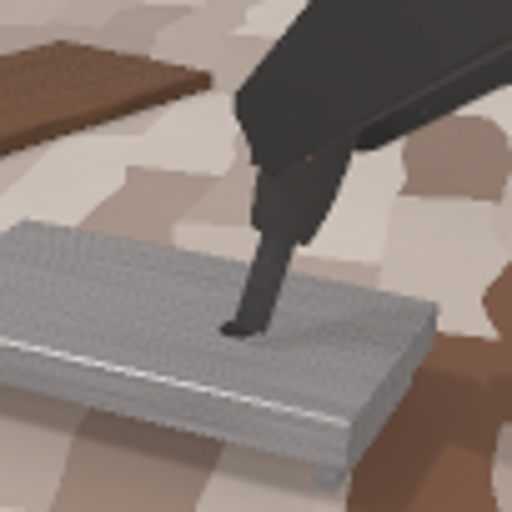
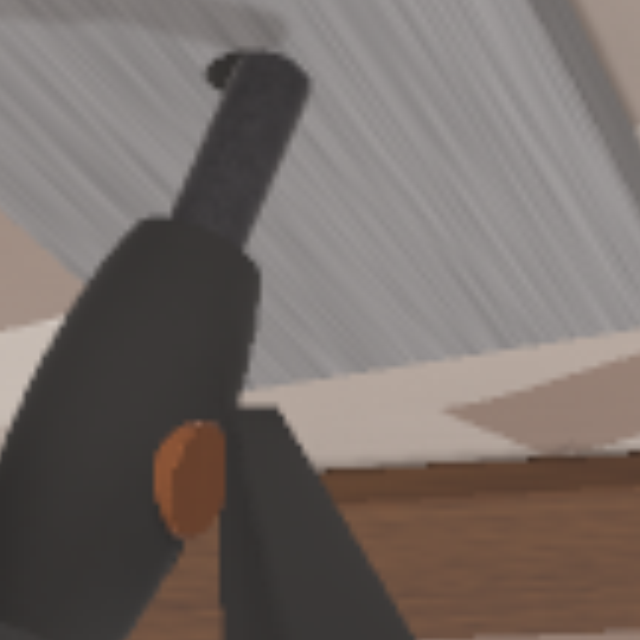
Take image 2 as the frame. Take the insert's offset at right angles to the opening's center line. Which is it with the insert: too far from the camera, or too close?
Too close to the camera, 3.6 mm.
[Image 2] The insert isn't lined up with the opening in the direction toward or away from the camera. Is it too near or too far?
Too near
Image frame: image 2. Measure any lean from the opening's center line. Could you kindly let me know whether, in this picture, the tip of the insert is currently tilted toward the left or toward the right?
The tip is tilted toward the right.
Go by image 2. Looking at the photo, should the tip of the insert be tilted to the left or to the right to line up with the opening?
To the left.
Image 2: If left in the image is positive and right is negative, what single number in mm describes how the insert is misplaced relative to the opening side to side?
-1.5 mm
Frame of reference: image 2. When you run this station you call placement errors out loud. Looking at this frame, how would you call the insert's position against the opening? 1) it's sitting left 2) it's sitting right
2
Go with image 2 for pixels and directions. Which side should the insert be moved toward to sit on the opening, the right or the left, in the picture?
left
